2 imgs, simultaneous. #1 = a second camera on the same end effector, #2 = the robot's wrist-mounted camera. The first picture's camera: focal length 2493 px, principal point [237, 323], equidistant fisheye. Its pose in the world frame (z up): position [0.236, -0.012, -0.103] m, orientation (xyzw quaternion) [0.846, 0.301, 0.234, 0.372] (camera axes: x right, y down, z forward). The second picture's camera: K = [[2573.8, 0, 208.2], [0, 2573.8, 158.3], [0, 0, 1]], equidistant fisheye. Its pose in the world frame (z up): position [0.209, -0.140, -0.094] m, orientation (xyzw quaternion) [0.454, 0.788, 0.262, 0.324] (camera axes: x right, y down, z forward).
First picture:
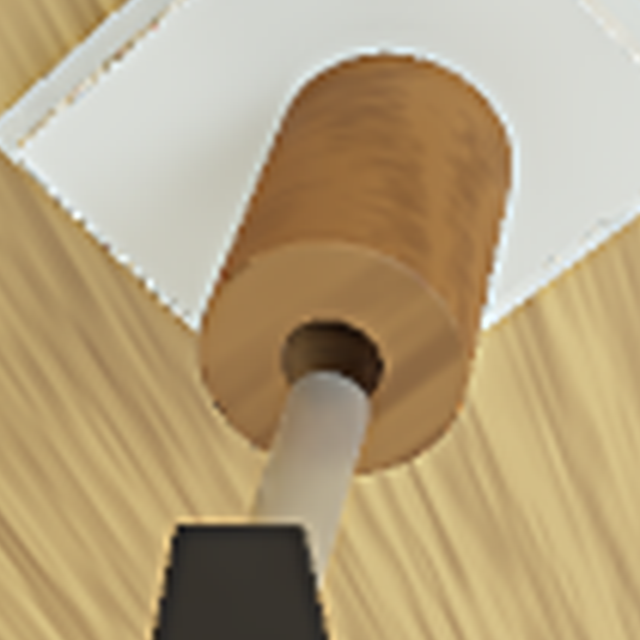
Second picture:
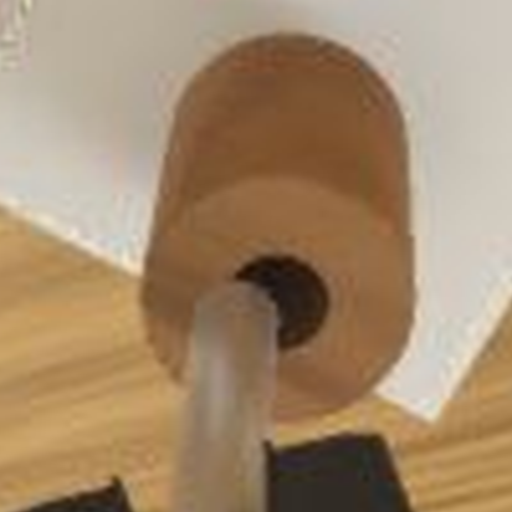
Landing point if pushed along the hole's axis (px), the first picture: [330, 399]
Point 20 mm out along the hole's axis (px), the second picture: [269, 414]
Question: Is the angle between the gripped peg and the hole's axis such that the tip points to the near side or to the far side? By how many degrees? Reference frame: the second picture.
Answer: 0 degrees
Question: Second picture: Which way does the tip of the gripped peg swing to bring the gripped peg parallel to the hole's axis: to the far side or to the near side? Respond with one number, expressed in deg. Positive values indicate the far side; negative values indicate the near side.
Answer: 0
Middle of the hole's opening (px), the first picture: [331, 364]
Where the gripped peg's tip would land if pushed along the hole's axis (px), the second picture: [236, 313]
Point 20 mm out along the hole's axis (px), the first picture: [287, 506]
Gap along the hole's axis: 1.3 mm
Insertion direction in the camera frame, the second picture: [0.05, -0.35, 0.93]
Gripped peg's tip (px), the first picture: [327, 408]
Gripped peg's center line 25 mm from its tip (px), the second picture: [219, 465]
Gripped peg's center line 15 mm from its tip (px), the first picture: [295, 515]
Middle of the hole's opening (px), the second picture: [277, 303]
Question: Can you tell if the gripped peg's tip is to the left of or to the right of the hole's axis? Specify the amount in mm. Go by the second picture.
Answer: Left, 3.2 mm
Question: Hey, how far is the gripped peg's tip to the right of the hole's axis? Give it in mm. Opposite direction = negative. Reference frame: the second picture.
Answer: -3.2
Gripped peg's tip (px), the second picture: [235, 319]
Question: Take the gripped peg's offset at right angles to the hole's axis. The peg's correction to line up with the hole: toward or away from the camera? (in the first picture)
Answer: Toward
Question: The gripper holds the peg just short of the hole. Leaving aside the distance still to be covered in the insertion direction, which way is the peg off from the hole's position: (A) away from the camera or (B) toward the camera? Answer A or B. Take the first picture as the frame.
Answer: A
